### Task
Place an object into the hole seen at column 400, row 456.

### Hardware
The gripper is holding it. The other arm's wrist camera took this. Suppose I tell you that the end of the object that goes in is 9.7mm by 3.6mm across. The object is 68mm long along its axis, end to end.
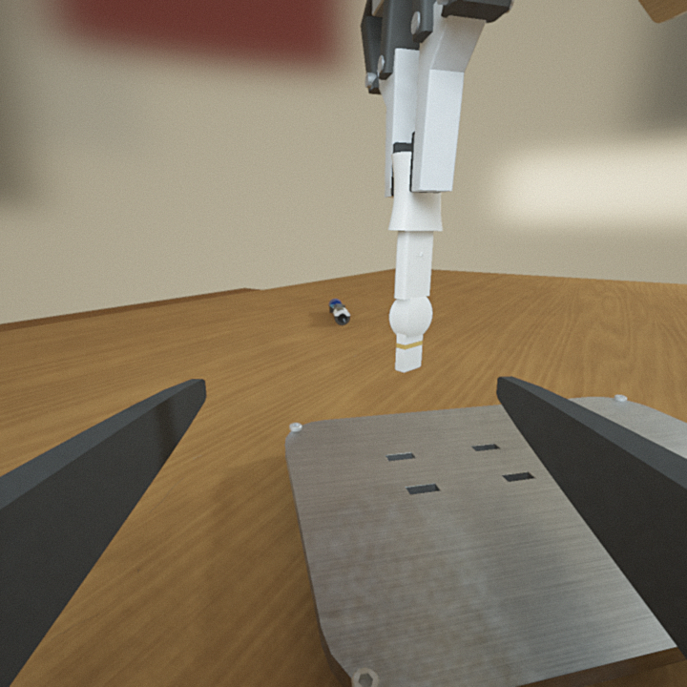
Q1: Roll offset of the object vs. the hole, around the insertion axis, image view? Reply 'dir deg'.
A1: ccw 31
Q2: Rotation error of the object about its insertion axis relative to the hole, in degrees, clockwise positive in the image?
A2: -31
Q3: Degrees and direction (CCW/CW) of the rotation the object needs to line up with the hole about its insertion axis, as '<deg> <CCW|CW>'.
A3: 31 CW
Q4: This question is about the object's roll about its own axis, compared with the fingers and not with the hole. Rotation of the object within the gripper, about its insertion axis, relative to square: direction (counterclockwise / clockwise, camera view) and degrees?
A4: counterclockwise, 31°
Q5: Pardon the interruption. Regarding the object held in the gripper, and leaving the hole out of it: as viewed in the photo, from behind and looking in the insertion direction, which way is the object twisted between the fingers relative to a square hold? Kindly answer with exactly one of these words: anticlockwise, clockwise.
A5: anticlockwise
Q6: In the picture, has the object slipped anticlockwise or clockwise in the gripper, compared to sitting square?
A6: anticlockwise
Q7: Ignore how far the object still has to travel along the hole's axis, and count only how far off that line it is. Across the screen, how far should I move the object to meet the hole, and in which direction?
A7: 0.8 mm to the left
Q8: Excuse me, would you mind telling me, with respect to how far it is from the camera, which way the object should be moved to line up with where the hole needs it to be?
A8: Nearer the camera
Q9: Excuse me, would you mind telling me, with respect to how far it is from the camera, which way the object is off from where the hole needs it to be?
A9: Too far from the camera
